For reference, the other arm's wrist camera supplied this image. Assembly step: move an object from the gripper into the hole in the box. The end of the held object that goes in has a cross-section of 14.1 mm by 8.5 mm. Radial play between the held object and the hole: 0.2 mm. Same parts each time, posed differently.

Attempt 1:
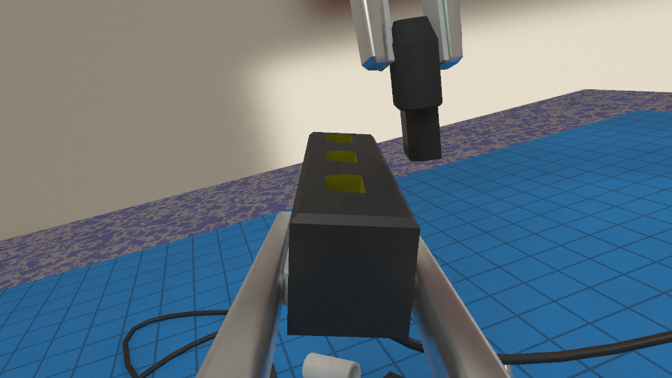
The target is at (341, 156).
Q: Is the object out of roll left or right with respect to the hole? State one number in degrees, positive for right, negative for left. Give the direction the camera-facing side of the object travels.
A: 0
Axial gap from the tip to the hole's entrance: 1.2 mm

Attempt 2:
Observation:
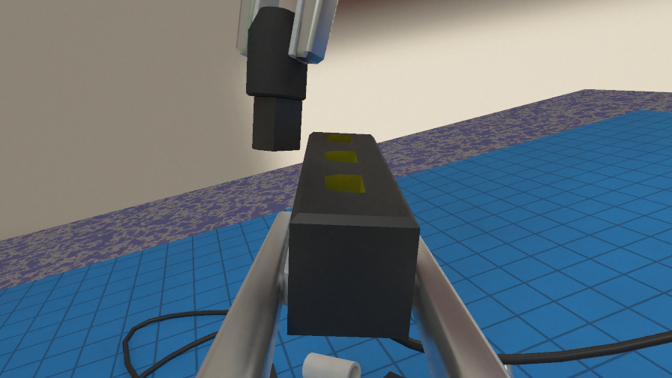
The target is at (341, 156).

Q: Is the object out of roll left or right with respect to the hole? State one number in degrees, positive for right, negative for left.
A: -27
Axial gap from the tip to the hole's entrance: 1.2 mm

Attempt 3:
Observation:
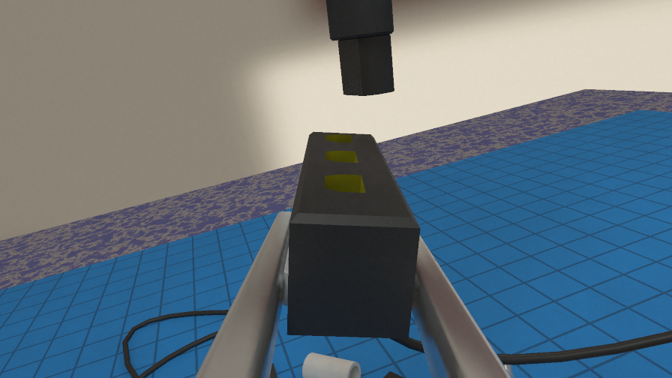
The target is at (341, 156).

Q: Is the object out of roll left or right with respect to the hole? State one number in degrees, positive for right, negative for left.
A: 30
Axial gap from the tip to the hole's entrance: 18.3 mm

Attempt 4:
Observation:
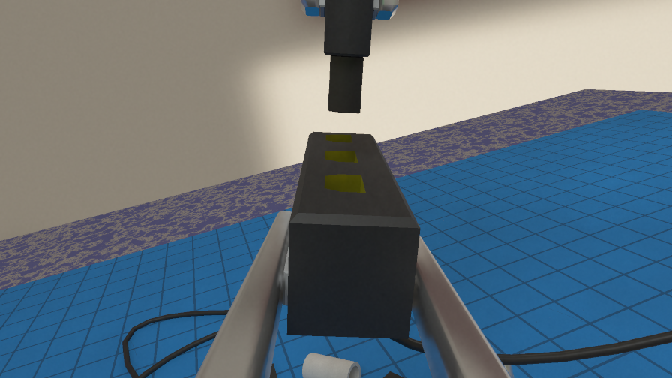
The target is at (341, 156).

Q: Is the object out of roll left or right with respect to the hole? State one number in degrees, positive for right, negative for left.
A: 0
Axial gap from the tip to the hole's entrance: 13.3 mm
